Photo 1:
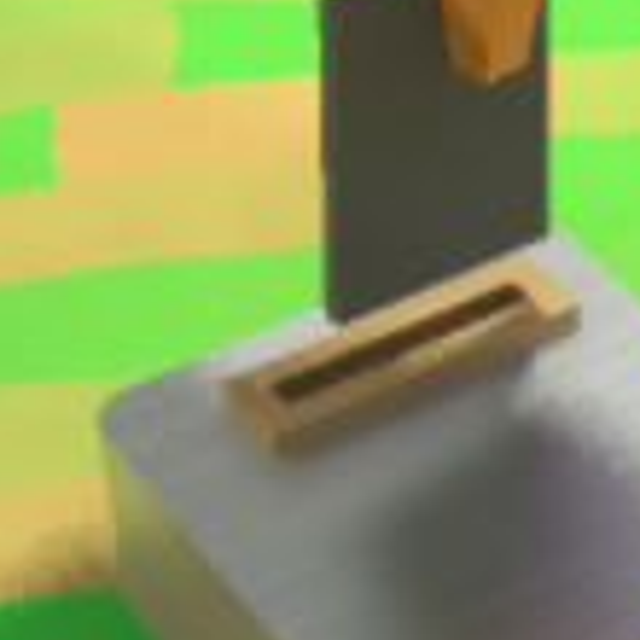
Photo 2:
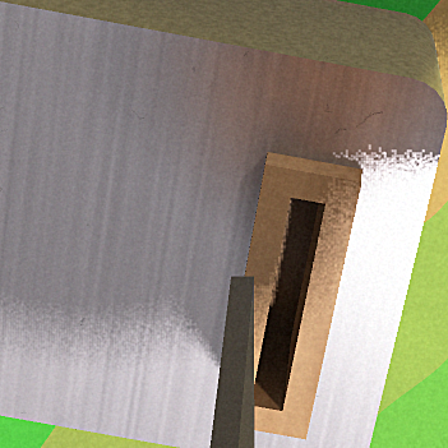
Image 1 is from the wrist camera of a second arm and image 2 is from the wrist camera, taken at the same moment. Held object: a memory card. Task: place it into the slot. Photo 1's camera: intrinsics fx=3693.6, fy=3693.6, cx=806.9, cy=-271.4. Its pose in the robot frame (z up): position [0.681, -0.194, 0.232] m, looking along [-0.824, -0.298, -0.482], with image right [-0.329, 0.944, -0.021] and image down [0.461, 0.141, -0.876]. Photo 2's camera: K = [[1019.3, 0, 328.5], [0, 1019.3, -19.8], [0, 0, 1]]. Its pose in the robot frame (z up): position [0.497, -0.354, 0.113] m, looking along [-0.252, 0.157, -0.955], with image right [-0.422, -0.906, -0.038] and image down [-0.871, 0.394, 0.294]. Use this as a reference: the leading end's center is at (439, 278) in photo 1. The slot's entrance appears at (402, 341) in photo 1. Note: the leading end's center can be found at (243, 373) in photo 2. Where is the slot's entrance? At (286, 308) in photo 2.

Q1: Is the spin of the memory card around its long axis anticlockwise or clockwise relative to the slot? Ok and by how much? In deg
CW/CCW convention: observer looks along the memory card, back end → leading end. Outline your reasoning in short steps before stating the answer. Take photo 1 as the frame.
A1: Across its leading end, its midline runs from (331, 325) to (542, 234)
Matched to the slot, that would run from (320, 316) to (554, 242)
So it's rolled about 9° anticlockwise
So: 9° anticlockwise

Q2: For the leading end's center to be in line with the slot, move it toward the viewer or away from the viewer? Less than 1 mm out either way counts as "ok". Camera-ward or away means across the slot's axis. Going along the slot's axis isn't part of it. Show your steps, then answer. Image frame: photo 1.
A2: Photo 1: leading end at (439, 278), slot at (402, 341)
Photo 2: leading end at (243, 373), slot at (286, 308)
Let g be the gap along the axis, d the offset away from photo 1's camera, and s the offset to the right in photo 1
s ≈ 3.8 mm
In photo 1 it looks 5.1 mm out along the axis: 0.79 g + 0.61 d = 5.1
In photo 2 it looks -3.3 mm across the axis (right is positive): 0.86 d - 0.51 s = -3.3
Solving: g = 7.7 mm, d = -1.6 mm
So: away

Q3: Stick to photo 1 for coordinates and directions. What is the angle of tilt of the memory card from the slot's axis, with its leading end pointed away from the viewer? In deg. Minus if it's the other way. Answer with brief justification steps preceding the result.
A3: If it were straight, the memory card would be seen about 53° from end-on
It's seen about 59° from end-on
Its back end leans 59 - 53 = 6° away from the viewer, so its leading end points toward the viewer
So: -6
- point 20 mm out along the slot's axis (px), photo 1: (386, 160)
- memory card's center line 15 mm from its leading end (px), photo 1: (438, 130)
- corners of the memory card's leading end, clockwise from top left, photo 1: (324, 320), (534, 229), (549, 238), (339, 330)
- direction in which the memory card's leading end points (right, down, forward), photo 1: [-0.03, 0.93, 0.38]
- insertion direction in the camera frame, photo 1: [0.02, 0.88, 0.48]
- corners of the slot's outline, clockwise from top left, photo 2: (290, 197), (325, 203), (282, 411), (250, 405)
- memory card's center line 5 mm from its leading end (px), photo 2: (239, 414)
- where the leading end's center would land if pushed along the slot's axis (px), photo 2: (252, 323)
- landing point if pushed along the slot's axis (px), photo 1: (445, 348)
